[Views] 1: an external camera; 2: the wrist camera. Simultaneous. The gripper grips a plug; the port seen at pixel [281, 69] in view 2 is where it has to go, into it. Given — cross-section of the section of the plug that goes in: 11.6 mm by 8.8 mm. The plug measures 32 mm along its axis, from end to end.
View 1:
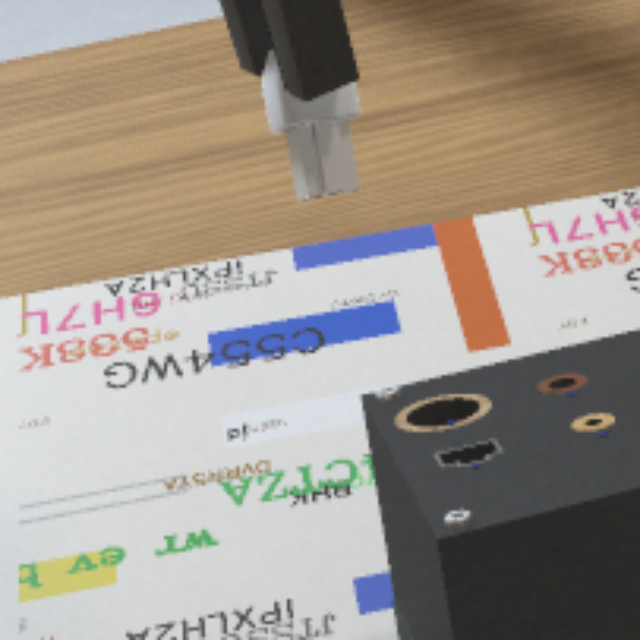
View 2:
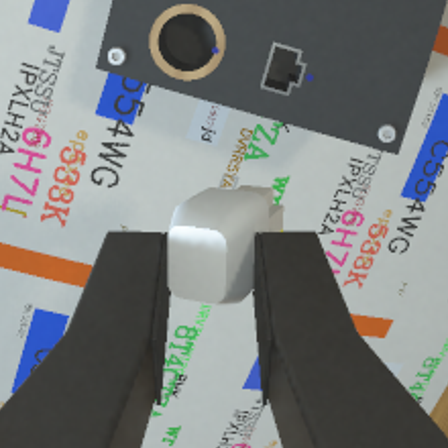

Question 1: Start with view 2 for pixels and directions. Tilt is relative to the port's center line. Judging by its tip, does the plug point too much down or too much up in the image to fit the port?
down
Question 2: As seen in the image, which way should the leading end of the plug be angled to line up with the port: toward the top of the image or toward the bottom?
top
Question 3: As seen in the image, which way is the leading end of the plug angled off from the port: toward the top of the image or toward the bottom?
bottom
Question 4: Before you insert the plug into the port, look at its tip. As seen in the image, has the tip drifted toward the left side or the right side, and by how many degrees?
The right side, 16 degrees
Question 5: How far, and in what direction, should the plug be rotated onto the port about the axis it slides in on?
15 degrees clockwise
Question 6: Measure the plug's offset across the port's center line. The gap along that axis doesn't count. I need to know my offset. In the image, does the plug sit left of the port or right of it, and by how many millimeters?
Left of it, 5 mm
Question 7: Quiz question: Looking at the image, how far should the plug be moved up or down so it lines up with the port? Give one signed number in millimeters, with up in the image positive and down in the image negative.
+20 mm
